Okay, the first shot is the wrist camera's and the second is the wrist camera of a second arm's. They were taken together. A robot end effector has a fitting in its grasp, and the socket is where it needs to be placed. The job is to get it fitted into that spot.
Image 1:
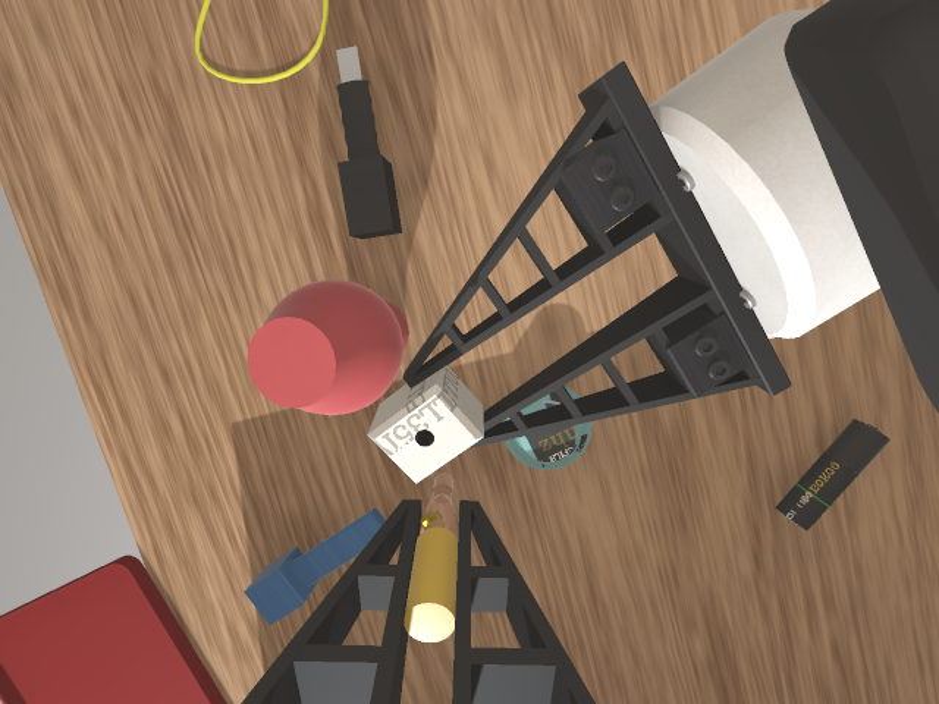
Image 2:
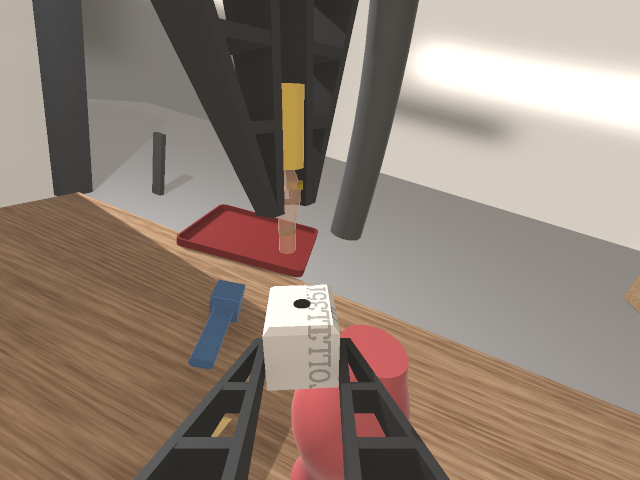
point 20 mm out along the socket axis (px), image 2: [300, 239]
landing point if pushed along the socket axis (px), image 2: [290, 314]
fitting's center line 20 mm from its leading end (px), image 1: [437, 540]
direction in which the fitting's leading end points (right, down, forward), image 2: [-0.03, 0.92, 0.40]
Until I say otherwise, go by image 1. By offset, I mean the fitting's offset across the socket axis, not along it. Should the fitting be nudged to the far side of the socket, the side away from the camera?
Yes
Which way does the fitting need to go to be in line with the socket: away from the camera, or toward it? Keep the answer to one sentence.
It needs to go away from the camera.
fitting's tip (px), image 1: [443, 479]
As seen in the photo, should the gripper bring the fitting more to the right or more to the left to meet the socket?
It should bring it more to the left.
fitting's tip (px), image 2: [287, 250]
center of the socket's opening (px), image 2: [302, 303]
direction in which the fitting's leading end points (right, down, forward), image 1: [0.01, -0.32, 0.95]
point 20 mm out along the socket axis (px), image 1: [416, 484]
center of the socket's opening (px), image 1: [424, 438]
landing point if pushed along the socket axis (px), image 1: [447, 435]
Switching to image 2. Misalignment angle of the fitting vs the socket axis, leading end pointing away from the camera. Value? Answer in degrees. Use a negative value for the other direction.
1
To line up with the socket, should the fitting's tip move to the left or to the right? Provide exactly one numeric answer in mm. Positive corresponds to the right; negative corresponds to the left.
3
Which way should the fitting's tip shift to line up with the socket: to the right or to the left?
right
